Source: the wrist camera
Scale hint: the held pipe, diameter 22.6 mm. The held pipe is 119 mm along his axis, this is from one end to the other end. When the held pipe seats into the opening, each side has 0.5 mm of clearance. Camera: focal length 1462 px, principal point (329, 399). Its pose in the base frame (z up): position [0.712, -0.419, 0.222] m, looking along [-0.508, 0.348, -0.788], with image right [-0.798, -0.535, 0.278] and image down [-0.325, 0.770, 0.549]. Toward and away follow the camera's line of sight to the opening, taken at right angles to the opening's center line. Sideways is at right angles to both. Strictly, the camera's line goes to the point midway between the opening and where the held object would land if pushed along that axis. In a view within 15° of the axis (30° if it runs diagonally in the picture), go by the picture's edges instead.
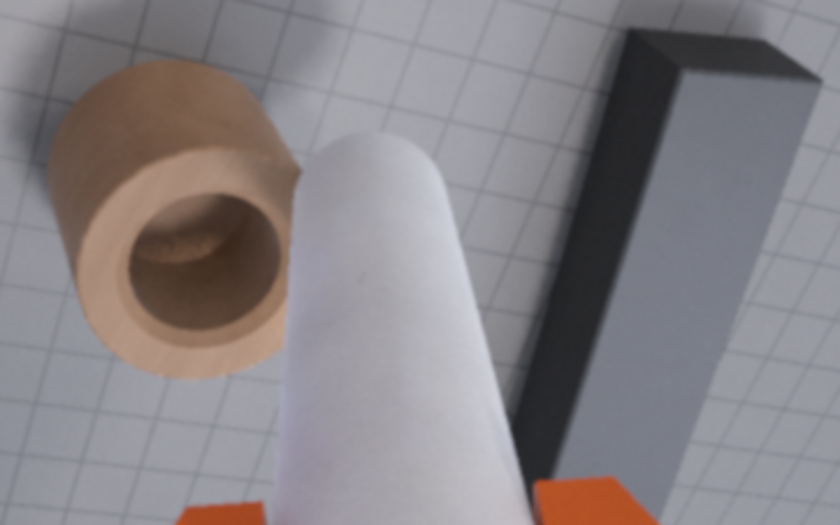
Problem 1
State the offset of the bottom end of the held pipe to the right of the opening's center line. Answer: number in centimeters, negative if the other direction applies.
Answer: 2.6

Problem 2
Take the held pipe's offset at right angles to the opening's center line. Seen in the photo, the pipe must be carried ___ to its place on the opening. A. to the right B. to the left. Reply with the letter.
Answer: B

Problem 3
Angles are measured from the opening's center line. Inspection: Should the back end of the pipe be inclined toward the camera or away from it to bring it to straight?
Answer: The back end should be inclined 16° away from the camera.

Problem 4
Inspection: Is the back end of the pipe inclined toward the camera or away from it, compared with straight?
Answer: The back end is inclined 16° toward the camera.

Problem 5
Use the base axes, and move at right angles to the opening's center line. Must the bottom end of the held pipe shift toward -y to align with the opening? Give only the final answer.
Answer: no

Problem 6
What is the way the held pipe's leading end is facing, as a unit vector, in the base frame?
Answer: [-0.33, 0.00, -0.95]

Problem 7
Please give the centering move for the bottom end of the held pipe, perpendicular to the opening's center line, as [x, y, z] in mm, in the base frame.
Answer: [14.9, 20.8, 0.0]

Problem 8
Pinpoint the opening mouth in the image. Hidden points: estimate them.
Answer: (208, 269)

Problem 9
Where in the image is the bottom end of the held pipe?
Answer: (369, 206)

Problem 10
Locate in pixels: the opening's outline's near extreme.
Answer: (172, 210)

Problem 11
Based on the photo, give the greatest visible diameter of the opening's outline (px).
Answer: 157 px

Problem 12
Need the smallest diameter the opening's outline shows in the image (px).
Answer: 135 px

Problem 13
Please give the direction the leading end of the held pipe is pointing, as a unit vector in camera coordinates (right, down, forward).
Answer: [0.00, -0.41, 0.91]

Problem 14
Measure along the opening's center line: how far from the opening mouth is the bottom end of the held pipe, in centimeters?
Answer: 0.4 cm

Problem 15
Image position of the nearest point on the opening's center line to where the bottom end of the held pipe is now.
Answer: (214, 282)

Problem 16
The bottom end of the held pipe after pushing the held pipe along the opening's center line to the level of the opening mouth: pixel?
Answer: (362, 195)
